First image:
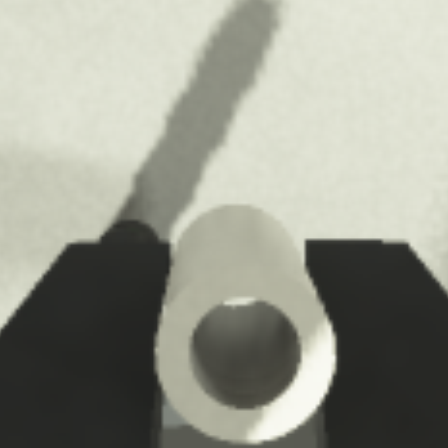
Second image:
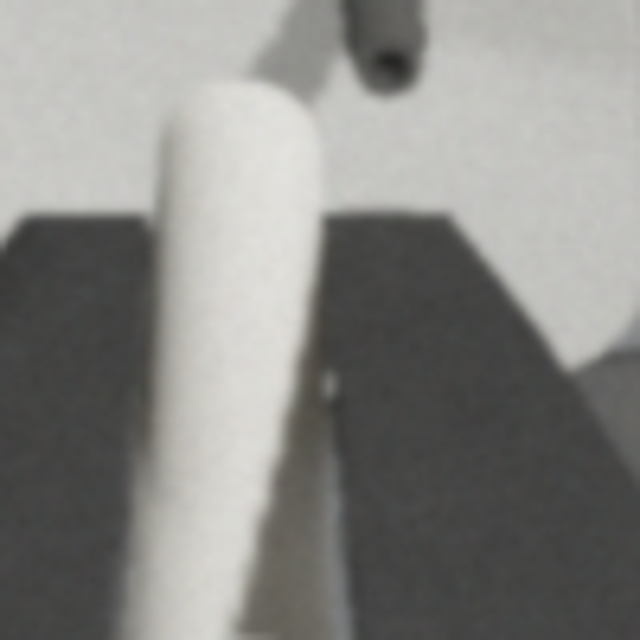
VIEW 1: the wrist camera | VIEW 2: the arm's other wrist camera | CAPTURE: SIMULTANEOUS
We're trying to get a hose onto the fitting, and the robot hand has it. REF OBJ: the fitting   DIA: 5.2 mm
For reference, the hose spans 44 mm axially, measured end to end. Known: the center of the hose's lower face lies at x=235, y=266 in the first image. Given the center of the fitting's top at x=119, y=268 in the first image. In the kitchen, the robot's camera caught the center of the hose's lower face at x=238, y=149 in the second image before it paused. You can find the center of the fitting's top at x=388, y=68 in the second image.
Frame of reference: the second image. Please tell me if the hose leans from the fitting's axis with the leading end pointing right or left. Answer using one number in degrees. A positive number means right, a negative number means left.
1
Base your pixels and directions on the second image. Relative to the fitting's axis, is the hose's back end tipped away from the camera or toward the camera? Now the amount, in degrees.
Toward, 1 degree
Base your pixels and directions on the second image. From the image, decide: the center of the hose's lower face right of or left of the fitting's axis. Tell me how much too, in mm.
Left, 8.7 mm
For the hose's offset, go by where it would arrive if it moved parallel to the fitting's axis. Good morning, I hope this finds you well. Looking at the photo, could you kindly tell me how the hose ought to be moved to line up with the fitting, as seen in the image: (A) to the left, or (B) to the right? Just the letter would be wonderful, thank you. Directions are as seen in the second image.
B
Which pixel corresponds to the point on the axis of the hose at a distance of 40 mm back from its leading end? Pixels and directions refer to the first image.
x=243, y=341
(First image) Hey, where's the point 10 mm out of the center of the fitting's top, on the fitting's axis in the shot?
x=111, y=281
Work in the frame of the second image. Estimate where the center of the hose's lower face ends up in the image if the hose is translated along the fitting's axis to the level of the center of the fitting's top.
x=238, y=80
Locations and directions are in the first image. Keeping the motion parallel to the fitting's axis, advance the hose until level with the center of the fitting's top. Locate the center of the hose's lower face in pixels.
x=235, y=258
